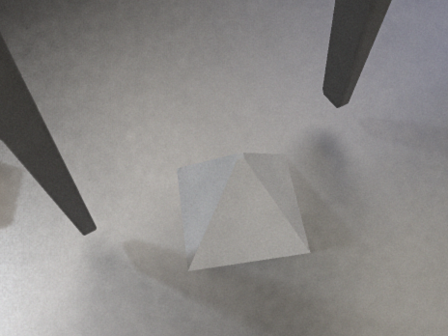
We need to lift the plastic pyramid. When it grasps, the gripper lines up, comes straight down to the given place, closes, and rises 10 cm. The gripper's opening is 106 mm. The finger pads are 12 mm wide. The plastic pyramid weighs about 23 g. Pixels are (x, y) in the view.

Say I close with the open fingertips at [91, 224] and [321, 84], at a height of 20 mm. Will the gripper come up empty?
Yes
